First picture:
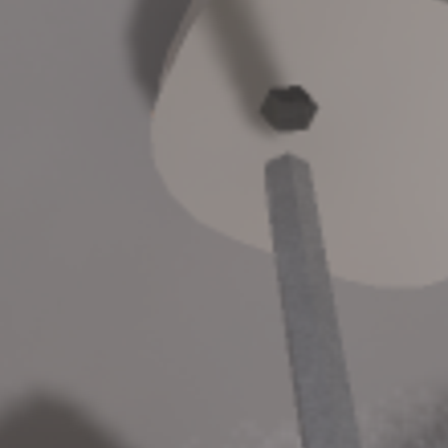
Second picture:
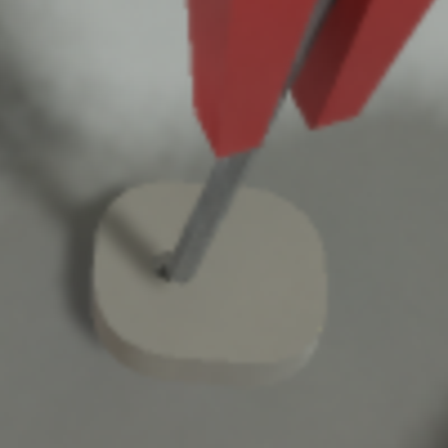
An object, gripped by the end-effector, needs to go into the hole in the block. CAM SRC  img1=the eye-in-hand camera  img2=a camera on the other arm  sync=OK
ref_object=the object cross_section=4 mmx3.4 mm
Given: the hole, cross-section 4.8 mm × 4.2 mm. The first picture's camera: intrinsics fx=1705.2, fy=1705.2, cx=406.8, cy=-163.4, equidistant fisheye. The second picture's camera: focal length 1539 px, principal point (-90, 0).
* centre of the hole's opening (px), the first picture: (289, 109)
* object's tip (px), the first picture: (286, 170)
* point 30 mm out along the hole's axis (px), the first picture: (272, 350)
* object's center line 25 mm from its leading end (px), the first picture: (322, 391)
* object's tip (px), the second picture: (179, 273)
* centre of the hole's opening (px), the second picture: (167, 265)
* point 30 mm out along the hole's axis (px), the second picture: (189, 142)
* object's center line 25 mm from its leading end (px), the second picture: (228, 173)
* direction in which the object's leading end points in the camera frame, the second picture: [-0.11, 0.62, 0.78]
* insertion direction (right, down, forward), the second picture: [0.04, 0.64, 0.77]
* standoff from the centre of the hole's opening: 3.7 mm
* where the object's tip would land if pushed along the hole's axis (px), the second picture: (176, 286)
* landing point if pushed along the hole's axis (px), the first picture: (288, 145)
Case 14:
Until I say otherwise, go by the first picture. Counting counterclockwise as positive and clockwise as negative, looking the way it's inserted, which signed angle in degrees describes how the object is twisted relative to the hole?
18.3°
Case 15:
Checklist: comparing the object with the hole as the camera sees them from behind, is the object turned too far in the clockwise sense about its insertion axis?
No
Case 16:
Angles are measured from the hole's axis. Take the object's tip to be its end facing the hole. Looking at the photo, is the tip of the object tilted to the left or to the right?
To the left.
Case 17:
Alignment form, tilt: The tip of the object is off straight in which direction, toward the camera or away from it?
The tip is off straight by 2.9° toward the camera.
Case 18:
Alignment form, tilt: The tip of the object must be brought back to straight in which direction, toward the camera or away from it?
The tip must be brought back 2.9° away from the camera.
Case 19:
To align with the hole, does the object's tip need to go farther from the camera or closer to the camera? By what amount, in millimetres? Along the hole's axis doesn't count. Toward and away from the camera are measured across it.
closer, 3.4 mm
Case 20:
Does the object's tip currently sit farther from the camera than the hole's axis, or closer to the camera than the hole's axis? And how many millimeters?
farther, 3.4 mm
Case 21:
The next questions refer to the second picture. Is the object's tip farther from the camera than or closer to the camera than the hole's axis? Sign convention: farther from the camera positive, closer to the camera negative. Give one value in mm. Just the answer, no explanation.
-2.9
